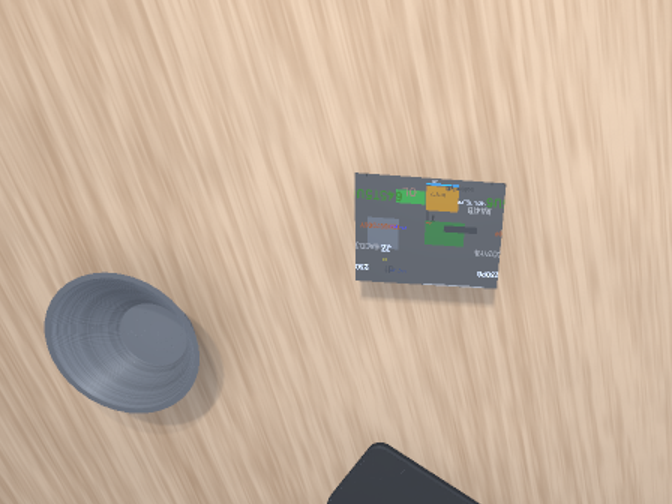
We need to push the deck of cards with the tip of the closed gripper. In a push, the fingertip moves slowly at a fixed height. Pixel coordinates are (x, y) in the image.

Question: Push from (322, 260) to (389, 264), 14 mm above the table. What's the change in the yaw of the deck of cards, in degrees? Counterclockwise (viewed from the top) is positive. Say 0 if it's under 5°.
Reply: 13
